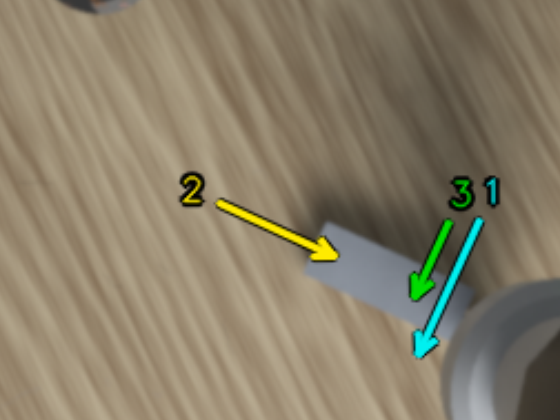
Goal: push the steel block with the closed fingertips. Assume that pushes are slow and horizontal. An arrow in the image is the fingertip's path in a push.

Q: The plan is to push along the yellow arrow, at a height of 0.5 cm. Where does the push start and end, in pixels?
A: From (219, 203) to (333, 255)

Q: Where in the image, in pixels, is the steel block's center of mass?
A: (388, 282)

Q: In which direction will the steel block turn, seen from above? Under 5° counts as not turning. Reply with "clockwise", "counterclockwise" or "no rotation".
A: no rotation
